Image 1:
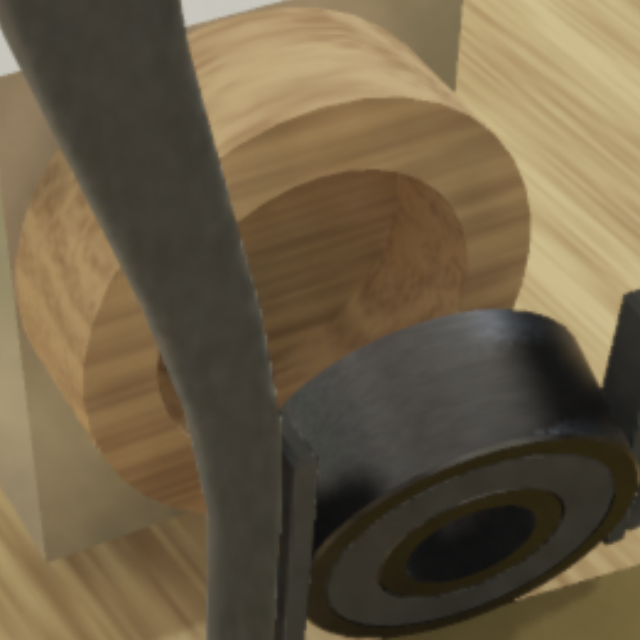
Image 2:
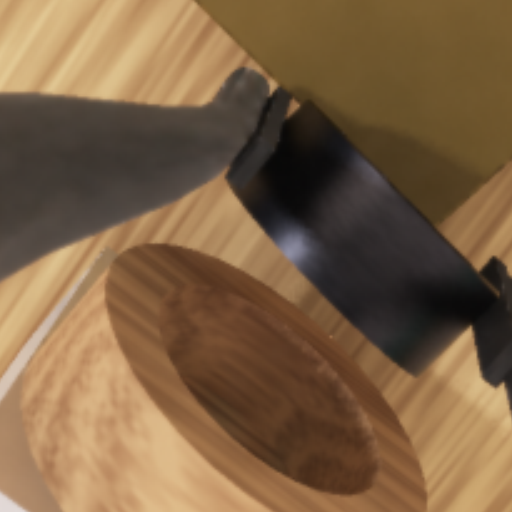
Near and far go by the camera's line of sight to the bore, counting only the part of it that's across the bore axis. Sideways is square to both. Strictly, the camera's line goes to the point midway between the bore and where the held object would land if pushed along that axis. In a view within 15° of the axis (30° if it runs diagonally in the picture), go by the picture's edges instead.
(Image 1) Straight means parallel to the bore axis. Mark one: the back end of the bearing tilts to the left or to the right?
left

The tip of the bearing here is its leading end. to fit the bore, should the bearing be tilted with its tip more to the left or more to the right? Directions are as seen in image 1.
left

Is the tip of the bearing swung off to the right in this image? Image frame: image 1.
Yes.

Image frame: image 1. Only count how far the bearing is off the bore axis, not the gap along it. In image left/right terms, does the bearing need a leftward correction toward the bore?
Yes

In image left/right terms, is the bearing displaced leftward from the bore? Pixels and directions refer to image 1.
No

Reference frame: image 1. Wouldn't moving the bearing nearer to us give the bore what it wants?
Yes

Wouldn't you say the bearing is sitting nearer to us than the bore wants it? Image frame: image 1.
No

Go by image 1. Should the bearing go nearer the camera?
Yes

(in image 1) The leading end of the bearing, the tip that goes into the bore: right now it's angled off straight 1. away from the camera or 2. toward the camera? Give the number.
2
